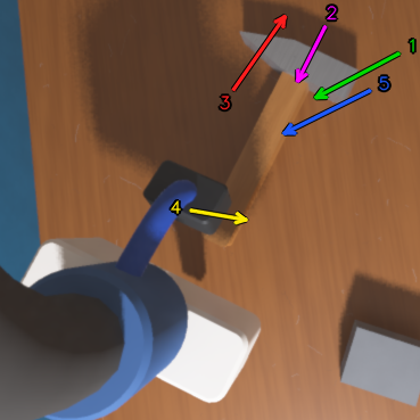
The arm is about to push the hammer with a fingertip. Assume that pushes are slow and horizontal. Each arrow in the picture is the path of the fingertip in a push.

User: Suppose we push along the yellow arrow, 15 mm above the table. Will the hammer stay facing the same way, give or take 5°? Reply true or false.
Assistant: false
